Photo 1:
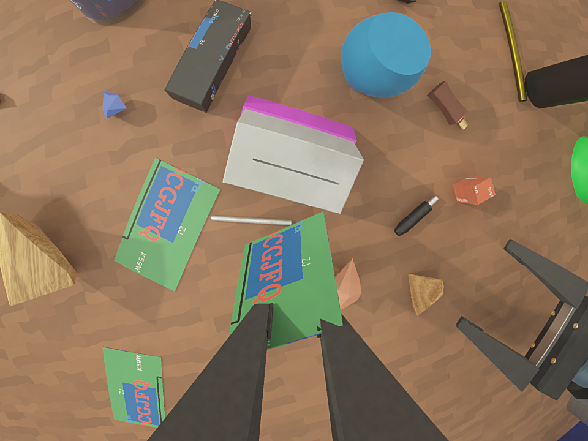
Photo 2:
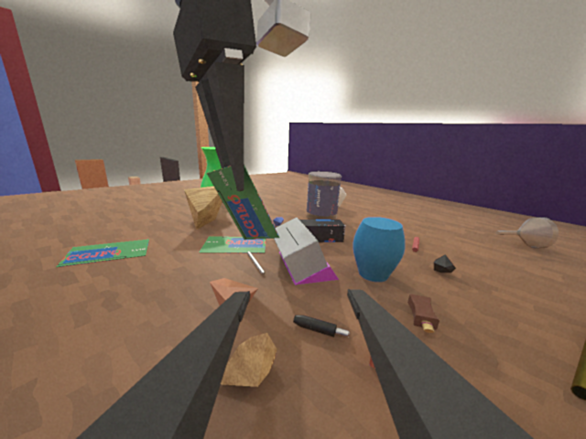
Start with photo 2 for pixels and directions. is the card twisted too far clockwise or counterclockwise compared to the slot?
counterclockwise
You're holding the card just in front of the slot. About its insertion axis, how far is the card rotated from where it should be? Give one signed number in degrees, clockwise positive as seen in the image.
-44°
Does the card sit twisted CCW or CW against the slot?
It sits twisted 44° CCW.
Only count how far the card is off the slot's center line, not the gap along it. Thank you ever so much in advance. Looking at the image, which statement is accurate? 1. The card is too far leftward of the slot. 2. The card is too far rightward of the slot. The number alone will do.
1
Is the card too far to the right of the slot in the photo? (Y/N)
N
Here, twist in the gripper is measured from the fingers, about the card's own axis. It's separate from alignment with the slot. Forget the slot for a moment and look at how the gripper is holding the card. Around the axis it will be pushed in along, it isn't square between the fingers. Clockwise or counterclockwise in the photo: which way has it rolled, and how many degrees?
counterclockwise, 26 degrees
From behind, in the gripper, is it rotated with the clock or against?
against
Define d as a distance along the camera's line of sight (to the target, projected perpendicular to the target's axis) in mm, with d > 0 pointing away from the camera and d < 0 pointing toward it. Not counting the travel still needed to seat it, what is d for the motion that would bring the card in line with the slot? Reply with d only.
2.0
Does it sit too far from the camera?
No.
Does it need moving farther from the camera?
Yes.
